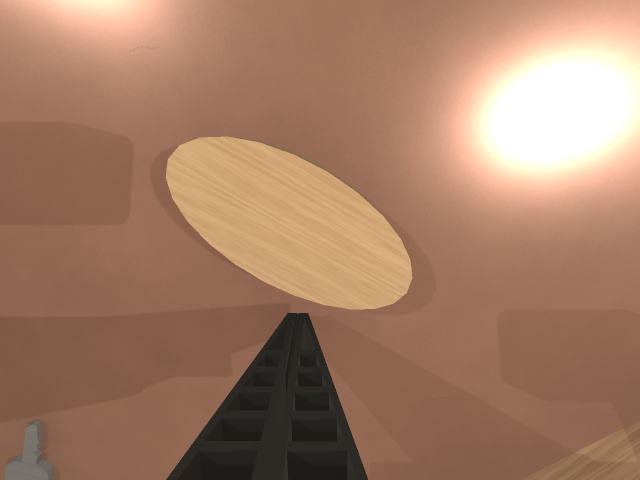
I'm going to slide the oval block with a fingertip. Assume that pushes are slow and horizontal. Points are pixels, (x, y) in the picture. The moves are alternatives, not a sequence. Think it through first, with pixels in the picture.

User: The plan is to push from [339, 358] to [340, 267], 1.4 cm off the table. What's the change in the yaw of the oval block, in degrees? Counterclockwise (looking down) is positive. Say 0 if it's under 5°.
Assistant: Center of mass: [296, 222]
Looking along the push, its line passes 1.5 cm right of the center of mass.
Pushing on the right turns it counterclockwise.
Answer: 15

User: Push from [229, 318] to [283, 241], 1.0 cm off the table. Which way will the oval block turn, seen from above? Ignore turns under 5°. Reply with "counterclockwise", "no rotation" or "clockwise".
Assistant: Center of mass: [296, 222]
The line of the push goes through the center of mass.
That leaves almost no lever to turn it.
Answer: no rotation

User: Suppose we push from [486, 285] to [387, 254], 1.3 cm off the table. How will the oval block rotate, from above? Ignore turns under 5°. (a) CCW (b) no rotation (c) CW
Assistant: Center of mass: [296, 222]
The line of the push goes through the center of mass.
That leaves almost no lever to turn it.
Answer: b

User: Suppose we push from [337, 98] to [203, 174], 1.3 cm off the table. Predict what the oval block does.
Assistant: Center of mass: [296, 222]
Looking along the push, its line passes 2.9 cm right of the center of mass.
Pushing on the right turns it counterclockwise.
Answer: It slides, and turns counterclockwise by about 25° (seen from above).

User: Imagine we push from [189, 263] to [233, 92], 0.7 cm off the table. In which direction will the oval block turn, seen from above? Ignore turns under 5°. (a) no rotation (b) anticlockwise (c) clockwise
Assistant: Center of mass: [296, 222]
Looking along the push, its line passes 3.3 cm left of the center of mass.
Pushing on the left turns it clockwise.
Answer: c

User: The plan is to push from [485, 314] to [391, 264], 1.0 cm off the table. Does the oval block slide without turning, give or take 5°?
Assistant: Center of mass: [296, 222]
Looking along the push, its line passes 0.3 cm right of the center of mass.
That leaves almost no lever to turn it.
Answer: Yes.

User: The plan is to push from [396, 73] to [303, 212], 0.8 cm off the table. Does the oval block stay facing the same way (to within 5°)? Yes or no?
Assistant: Center of mass: [296, 222]
The line of the push goes through the center of mass.
That leaves almost no lever to turn it.
Answer: Yes
